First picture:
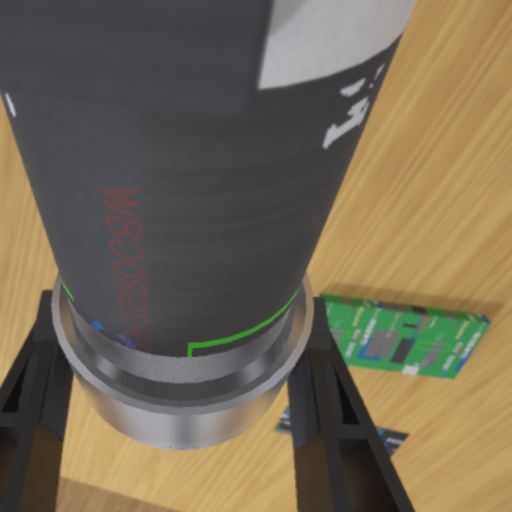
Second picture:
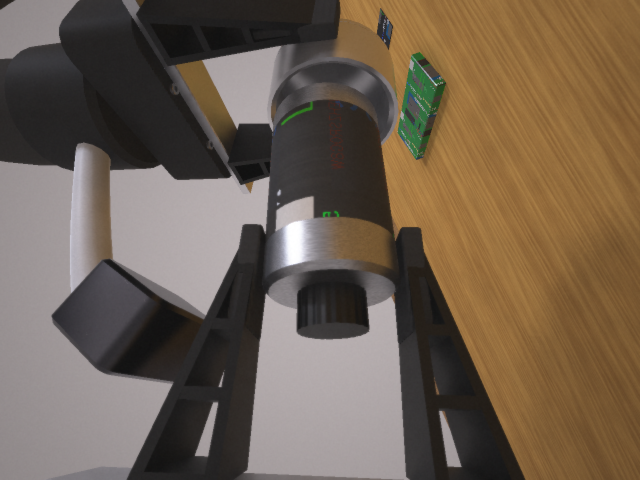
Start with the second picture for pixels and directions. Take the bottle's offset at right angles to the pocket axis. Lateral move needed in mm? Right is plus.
2.9 mm
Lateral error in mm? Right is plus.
-2.9 mm
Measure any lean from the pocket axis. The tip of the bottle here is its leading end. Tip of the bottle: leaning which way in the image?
Left
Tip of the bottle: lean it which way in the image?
Right
